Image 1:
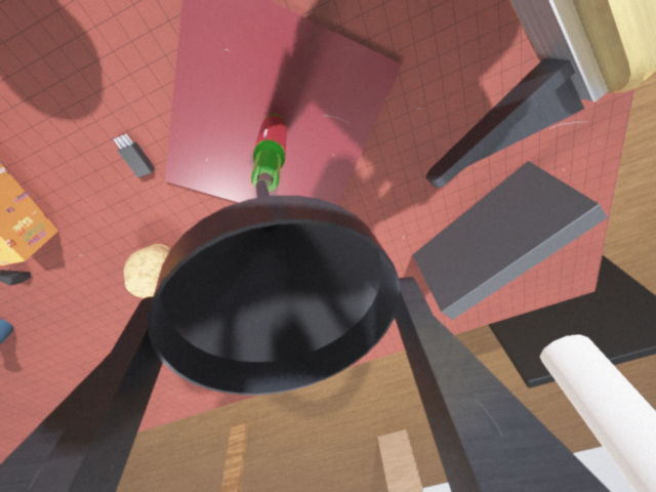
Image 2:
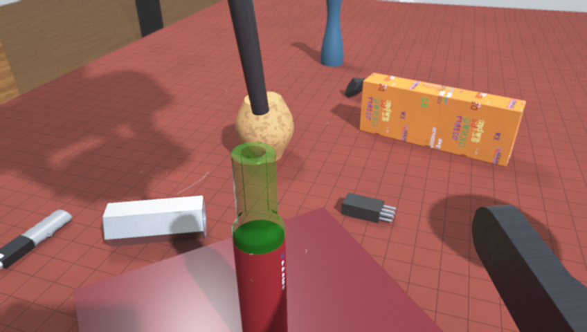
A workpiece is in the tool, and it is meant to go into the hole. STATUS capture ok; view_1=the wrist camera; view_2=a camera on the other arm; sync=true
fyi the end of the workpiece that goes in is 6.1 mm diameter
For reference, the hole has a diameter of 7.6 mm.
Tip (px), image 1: x=261, y=185
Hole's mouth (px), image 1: x=265, y=180
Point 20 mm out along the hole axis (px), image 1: x=261, y=200
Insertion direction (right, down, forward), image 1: [-0.09, -0.59, 0.80]
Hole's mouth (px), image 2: x=253, y=151
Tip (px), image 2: x=260, y=110
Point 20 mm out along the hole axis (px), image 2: x=248, y=88
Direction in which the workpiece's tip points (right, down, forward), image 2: [0.12, 0.77, 0.63]
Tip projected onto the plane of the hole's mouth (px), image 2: x=263, y=156
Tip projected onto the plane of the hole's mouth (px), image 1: x=264, y=171

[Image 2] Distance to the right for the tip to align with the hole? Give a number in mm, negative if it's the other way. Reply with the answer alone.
-2.8

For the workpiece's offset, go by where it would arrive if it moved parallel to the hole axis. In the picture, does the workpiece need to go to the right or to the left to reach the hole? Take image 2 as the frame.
It needs to go to the left.

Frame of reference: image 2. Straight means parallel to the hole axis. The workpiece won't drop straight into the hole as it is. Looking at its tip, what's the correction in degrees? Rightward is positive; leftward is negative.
-6°

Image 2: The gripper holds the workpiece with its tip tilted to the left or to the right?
The tip is tilted to the right.

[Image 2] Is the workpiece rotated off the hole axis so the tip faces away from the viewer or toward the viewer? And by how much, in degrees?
6° away

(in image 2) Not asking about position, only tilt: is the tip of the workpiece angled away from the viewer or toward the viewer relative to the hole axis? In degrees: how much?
6° away

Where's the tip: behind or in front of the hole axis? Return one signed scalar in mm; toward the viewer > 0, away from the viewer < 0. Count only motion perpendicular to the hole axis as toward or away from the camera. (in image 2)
3.1

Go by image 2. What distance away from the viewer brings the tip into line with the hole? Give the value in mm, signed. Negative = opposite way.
3.1

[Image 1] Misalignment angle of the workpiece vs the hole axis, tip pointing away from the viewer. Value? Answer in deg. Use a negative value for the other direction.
3

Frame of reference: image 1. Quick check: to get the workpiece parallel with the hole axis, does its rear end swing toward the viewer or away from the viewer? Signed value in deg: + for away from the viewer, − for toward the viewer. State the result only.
3

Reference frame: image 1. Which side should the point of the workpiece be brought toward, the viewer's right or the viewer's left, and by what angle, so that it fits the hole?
The viewer's right, 9°

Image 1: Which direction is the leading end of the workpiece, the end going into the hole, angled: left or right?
left
